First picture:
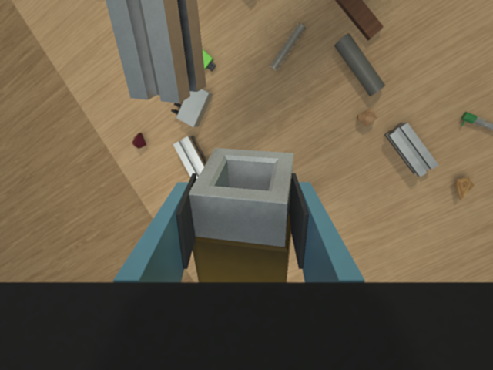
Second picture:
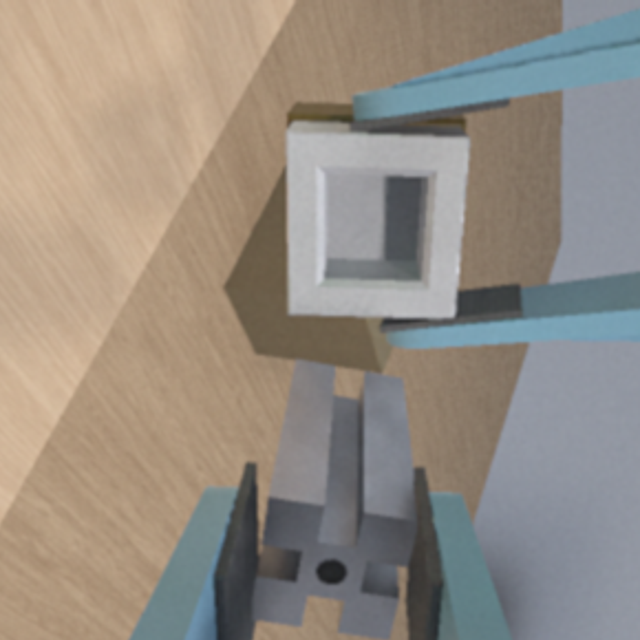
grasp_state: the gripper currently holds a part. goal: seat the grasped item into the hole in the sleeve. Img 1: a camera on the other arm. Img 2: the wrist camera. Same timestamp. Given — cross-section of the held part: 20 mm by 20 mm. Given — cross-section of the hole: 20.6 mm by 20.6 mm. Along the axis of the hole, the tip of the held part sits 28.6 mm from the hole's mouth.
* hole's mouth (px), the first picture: [245, 171]
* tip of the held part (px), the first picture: [170, 91]
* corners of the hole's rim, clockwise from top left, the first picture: [226, 156], [274, 160], [268, 188], [213, 183]
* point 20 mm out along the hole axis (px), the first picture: [244, 123]
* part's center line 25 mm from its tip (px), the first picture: [156, 14]
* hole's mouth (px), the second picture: [374, 230]
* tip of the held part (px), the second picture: [340, 418]
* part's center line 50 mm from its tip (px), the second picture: [332, 560]
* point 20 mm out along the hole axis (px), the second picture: [376, 253]
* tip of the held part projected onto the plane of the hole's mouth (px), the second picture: [343, 366]
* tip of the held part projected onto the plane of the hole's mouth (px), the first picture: [181, 158]
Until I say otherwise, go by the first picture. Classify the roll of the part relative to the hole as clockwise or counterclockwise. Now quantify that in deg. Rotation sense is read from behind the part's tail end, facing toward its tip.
clockwise, 9 degrees
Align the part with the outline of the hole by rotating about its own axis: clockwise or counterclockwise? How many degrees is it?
counterclockwise, 9 degrees
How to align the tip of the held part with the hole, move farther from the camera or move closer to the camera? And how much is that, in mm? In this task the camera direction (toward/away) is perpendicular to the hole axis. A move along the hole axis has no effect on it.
closer, 15.1 mm
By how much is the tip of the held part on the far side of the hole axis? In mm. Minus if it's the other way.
15.1
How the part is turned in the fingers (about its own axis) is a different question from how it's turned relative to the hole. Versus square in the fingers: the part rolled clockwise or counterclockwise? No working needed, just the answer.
clockwise
